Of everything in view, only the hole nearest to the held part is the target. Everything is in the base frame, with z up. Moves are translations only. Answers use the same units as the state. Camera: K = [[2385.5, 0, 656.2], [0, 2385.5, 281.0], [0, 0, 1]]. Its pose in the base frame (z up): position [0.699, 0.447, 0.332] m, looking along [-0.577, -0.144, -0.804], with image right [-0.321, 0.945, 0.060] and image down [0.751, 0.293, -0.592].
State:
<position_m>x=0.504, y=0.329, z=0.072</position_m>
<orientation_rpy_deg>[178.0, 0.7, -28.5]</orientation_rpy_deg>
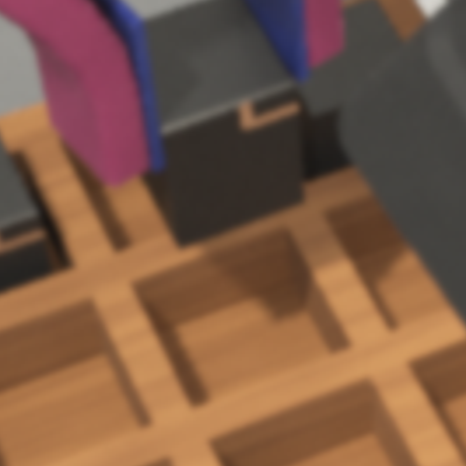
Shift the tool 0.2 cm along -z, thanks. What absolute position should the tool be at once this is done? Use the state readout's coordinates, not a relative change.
x=0.504, y=0.329, z=0.070
